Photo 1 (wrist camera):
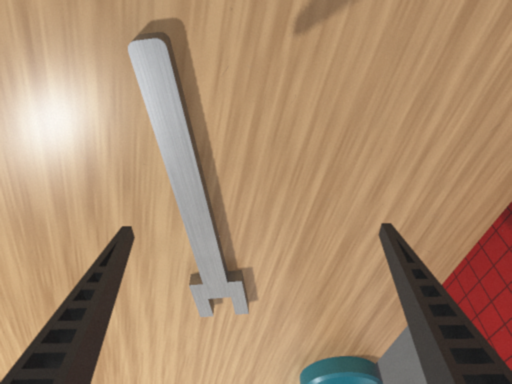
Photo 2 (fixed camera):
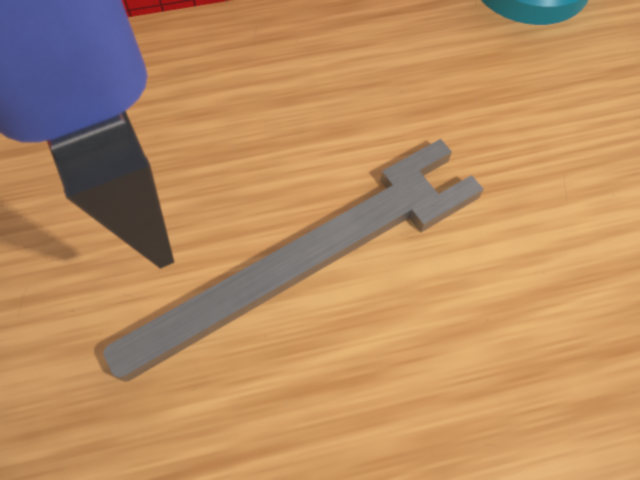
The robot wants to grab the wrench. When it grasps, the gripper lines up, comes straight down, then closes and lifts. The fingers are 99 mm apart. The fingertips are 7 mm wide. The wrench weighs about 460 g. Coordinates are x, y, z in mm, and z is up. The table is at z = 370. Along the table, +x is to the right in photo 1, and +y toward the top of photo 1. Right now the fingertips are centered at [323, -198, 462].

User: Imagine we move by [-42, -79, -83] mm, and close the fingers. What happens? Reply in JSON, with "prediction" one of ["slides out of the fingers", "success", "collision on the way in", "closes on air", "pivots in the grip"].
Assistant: {"prediction": "success"}

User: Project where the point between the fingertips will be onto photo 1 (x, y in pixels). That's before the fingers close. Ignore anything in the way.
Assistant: [196, 228]
